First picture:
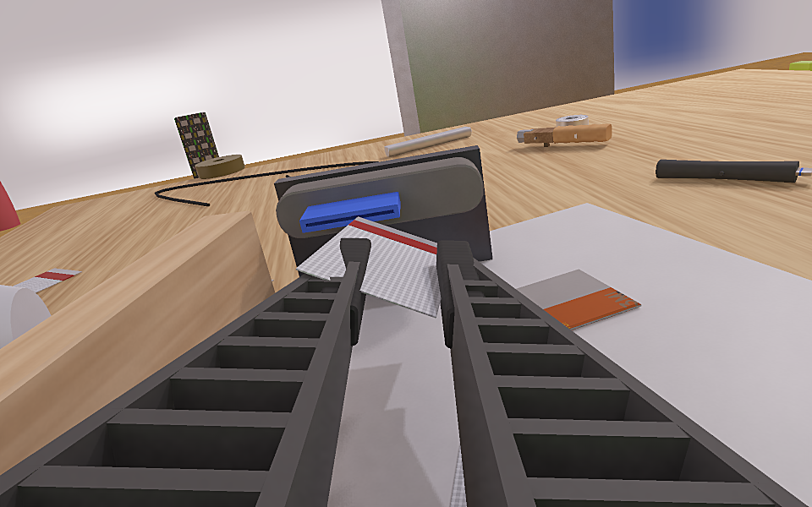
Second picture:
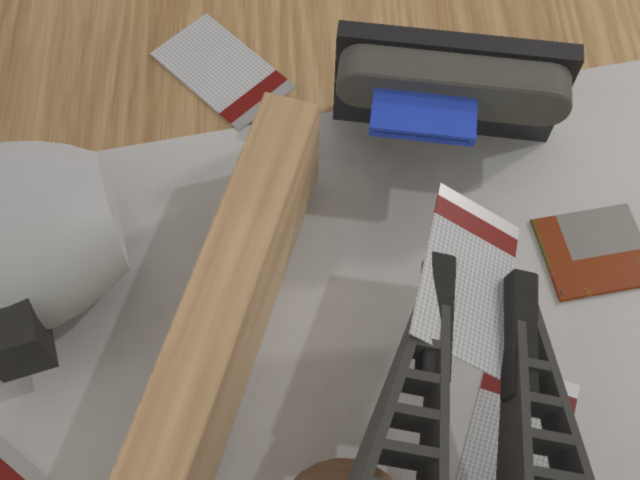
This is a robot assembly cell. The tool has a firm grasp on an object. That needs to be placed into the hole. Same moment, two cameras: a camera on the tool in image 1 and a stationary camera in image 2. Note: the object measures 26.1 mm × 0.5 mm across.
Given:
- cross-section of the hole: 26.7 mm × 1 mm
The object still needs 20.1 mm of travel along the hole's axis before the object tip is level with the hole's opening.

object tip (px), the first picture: x=405, y=233
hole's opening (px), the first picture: x=349, y=218
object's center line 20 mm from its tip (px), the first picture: x=391, y=253
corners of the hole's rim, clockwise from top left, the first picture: x=305, y=224, x=393, y=209, x=393, y=213, x=306, y=227
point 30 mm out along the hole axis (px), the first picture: x=336, y=257
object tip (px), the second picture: x=480, y=206
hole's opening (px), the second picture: x=421, y=137
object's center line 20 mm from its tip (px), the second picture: x=470, y=266
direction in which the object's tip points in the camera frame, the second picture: [0.25, -0.78, 0.57]
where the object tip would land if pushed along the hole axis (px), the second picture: x=482, y=144
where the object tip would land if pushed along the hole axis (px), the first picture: x=405, y=210
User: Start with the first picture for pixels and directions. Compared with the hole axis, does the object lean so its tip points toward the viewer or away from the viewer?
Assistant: away
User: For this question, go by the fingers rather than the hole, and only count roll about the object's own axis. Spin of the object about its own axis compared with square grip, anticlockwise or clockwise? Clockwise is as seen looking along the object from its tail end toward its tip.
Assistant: clockwise
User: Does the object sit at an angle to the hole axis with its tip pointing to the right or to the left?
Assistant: right
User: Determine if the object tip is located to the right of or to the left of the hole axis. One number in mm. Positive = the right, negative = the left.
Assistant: 16
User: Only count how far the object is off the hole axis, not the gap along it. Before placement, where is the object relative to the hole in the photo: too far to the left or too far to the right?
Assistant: It's too far to the right.
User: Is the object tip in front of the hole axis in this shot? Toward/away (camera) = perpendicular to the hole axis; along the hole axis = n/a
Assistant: yes
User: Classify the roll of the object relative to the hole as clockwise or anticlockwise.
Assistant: clockwise
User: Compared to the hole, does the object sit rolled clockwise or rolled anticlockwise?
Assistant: clockwise
